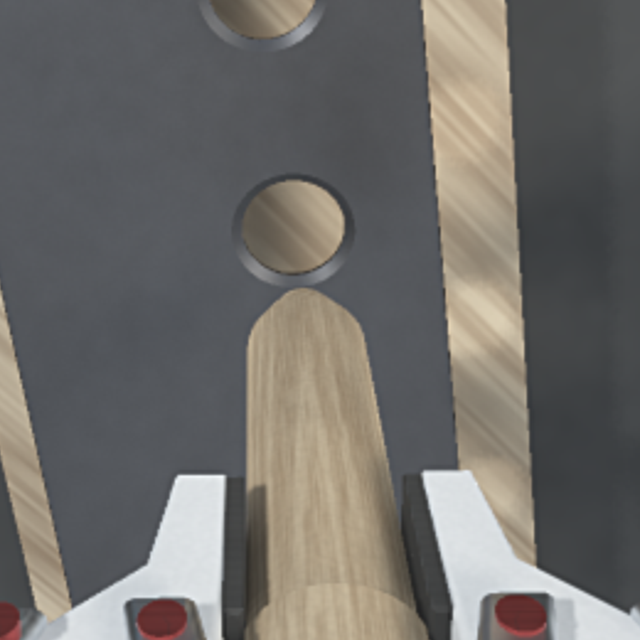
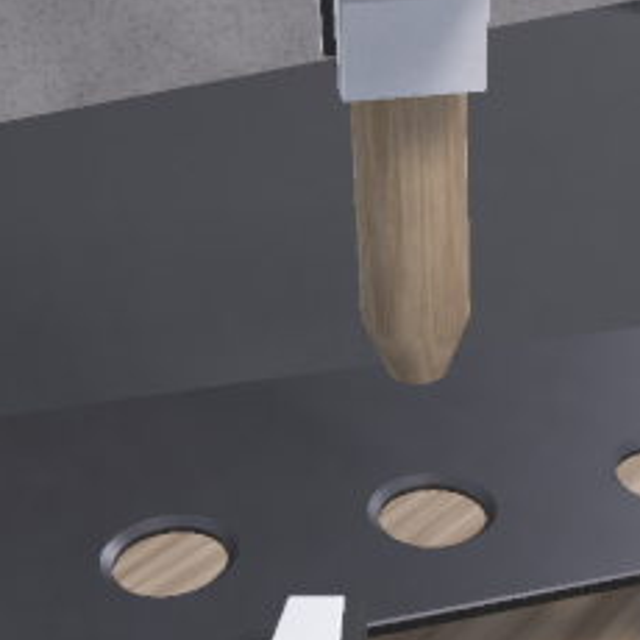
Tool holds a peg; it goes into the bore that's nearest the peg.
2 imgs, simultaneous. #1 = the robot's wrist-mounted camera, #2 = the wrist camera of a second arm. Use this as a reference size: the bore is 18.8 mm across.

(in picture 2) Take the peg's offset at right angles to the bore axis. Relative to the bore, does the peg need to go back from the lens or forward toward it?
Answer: Back from the lens, 1 mm.
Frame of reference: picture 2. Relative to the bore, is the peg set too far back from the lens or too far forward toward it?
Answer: Too far forward toward the lens, 1 mm.
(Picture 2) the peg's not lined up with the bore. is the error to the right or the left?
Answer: to the left
